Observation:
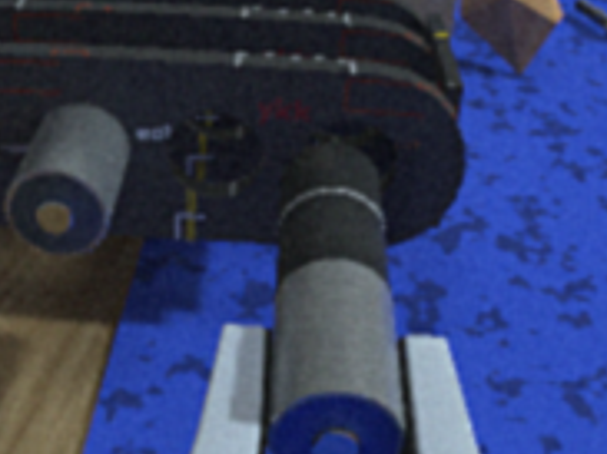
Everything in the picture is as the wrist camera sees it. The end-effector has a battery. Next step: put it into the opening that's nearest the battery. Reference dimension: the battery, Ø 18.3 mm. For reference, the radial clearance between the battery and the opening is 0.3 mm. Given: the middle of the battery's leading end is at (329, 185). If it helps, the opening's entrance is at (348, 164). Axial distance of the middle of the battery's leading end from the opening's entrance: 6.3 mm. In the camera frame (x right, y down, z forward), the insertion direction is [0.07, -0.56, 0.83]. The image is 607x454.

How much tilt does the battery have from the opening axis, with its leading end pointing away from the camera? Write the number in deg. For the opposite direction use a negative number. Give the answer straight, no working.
1

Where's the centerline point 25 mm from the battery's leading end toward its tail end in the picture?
(332, 264)

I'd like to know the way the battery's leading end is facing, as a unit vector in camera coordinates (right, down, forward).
[0.07, -0.55, 0.83]

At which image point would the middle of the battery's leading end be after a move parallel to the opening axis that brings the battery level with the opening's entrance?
(329, 167)
